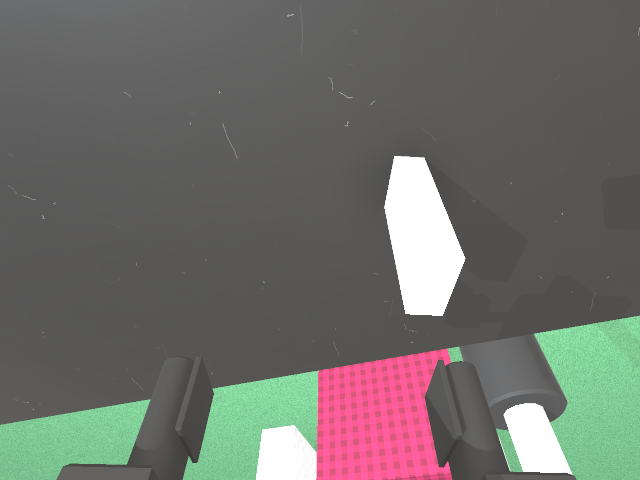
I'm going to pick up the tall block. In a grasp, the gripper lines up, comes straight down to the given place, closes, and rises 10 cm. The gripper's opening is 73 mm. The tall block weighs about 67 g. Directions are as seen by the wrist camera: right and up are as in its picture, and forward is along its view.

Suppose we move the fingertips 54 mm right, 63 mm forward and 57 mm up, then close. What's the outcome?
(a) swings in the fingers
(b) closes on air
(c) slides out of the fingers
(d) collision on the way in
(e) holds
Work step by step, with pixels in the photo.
Open fingertips: (354, 214) and (503, 216)
Their height above the table: 71 mm
Way in: clear.
The fingers overlap it by 25 mm from their tips.
Width at the pads: 19 mm
Once gripped, the pads press on it head-on.
Weight: about 67 g
Center of mass: (415, 227), 19 mm horizontally from the middle of where it's gripped
The pads can hold that.
Answer: e

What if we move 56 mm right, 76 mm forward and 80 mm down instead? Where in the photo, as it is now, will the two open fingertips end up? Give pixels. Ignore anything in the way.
(356, 477) and (495, 479)

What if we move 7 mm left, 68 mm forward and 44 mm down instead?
(234, 414) and (378, 417)

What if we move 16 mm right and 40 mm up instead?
(257, 254) and (479, 258)

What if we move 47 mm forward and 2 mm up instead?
(238, 333) and (400, 336)

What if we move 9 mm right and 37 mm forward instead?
(255, 344) and (427, 347)

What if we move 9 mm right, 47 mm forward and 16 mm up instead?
(259, 303) and (420, 305)
